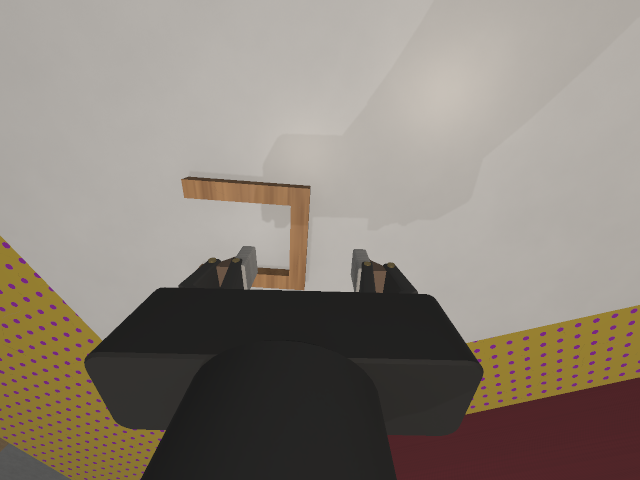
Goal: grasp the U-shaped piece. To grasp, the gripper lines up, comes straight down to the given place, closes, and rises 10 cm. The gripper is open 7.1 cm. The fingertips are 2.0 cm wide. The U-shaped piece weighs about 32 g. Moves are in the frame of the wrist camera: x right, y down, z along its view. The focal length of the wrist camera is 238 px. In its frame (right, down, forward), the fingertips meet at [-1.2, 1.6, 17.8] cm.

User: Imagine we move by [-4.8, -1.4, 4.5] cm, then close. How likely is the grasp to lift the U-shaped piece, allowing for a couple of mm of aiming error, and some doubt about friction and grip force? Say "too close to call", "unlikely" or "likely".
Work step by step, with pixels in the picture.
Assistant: Open fingertips: [218, 240] and [293, 242]
Their height above the table: 0.6 cm
Way in: a finger hits the U-shaped piece at [301, 234].
Answer: unlikely

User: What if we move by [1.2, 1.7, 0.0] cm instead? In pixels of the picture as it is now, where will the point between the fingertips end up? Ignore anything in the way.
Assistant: [320, 283]

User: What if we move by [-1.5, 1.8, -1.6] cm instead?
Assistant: [280, 290]

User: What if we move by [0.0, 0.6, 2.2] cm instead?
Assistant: [306, 265]

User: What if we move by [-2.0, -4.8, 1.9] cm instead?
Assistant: [282, 201]

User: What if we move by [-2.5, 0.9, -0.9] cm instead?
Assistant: [268, 275]

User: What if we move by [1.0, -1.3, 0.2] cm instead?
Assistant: [317, 243]
